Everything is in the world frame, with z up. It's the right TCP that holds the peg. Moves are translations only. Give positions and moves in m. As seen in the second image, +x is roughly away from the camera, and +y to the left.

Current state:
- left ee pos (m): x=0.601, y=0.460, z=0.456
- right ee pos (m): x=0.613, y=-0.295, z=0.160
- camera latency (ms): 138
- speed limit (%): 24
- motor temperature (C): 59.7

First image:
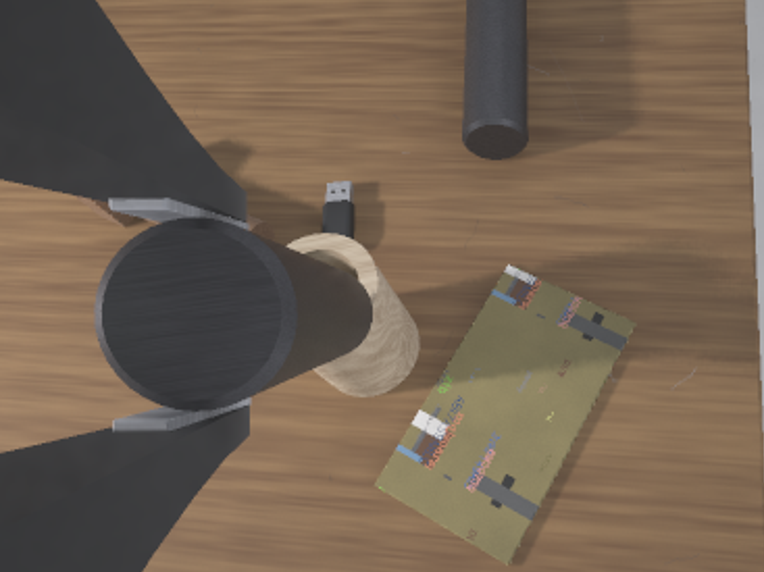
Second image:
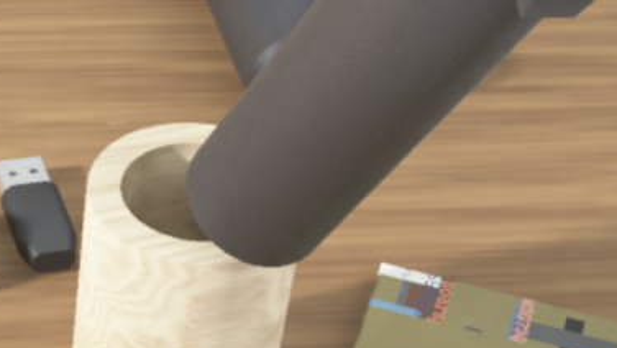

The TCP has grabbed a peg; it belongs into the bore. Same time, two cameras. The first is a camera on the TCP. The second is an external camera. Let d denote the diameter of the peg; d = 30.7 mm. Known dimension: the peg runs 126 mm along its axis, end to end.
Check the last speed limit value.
24%

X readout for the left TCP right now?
0.601 m

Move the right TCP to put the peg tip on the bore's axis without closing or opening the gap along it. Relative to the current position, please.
x=0.011, y=0.010, z=0.000
